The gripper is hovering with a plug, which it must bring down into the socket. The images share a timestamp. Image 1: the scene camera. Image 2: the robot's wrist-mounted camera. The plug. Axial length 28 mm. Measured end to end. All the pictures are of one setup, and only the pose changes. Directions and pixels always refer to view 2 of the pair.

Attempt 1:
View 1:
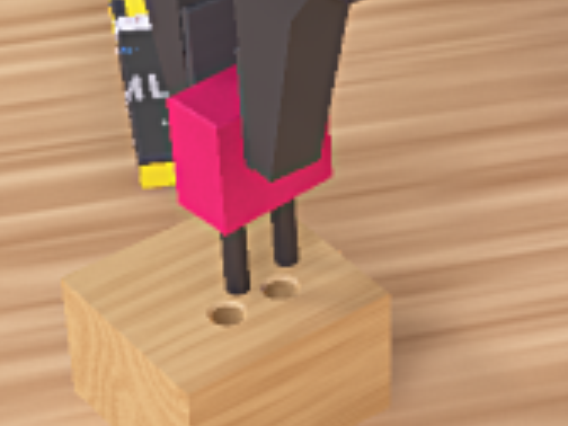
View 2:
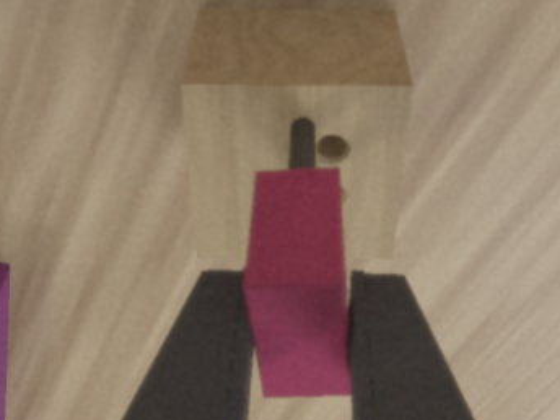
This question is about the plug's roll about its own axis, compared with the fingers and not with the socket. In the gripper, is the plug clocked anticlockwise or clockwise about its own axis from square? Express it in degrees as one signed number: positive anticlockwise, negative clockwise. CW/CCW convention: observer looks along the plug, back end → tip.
5.1
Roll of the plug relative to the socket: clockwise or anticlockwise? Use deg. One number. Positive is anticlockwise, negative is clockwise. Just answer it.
5.1
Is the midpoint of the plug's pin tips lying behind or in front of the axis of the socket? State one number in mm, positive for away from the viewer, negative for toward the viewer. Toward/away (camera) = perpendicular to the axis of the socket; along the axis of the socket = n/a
-4
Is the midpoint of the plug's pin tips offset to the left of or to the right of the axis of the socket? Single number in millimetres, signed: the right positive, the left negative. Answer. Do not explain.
-3

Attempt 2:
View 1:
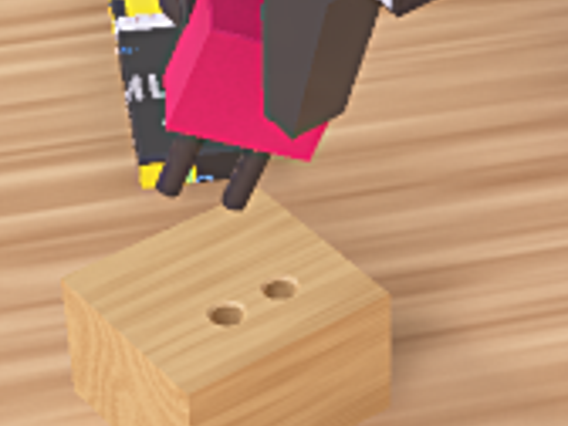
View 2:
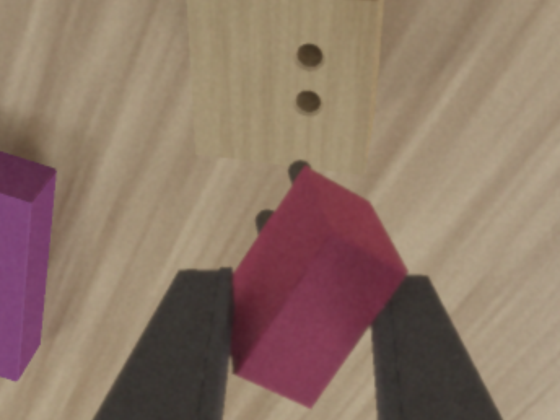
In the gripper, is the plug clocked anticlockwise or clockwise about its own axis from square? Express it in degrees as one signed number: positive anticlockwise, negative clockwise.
-32.1
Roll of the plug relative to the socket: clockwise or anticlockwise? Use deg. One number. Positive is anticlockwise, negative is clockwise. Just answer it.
-31.8
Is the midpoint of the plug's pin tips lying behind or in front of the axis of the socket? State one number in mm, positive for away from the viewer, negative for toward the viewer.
6
